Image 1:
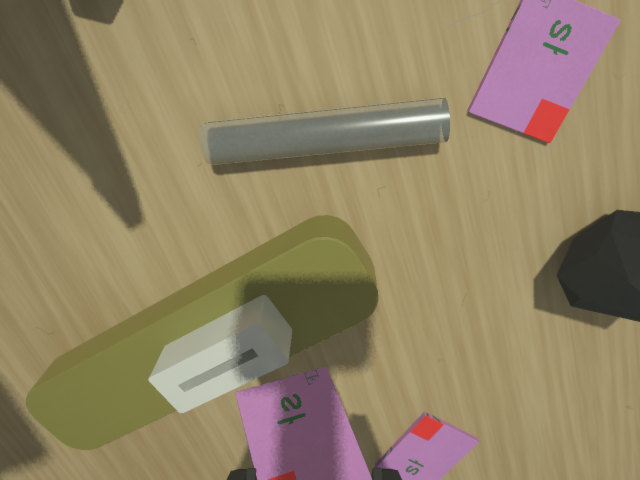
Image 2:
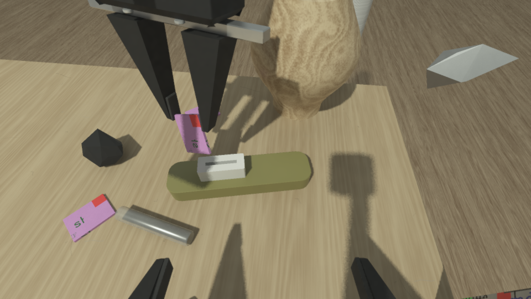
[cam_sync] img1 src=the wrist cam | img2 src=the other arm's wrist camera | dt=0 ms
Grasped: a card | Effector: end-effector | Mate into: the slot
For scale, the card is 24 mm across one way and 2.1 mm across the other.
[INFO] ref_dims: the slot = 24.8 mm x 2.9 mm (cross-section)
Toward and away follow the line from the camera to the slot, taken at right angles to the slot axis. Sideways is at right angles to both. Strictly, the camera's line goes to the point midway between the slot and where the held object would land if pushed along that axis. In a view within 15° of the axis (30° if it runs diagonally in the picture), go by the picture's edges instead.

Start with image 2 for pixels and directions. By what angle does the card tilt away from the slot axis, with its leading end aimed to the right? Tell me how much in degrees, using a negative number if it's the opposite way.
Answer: 0
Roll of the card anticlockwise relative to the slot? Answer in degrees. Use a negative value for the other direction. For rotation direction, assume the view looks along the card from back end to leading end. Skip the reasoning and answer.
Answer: -32
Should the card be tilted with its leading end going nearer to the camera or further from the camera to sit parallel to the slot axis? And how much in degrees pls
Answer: further, 29°
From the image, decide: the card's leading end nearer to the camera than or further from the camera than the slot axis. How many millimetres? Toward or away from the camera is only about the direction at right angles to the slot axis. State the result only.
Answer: further, 12 mm
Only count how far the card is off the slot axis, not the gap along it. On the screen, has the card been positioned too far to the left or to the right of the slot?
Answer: It has been positioned too far to the left.
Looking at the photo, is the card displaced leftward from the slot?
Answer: Yes
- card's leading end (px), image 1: (282, 380)
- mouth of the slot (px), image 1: (217, 370)
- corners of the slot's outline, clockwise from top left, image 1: (177, 385), (252, 348), (258, 356), (184, 392)
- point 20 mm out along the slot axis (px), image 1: (199, 429)
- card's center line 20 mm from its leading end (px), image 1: (306, 456)
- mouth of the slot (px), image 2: (220, 162)
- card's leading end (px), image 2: (199, 152)
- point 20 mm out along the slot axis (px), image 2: (216, 147)
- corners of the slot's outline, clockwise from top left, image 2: (205, 162), (236, 159), (236, 162), (205, 165)
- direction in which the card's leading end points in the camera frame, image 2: [0.18, 0.89, 0.42]
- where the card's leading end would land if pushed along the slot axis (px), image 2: (200, 156)
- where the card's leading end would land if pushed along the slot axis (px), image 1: (283, 366)
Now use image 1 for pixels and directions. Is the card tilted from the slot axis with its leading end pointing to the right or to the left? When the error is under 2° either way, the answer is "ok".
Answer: left
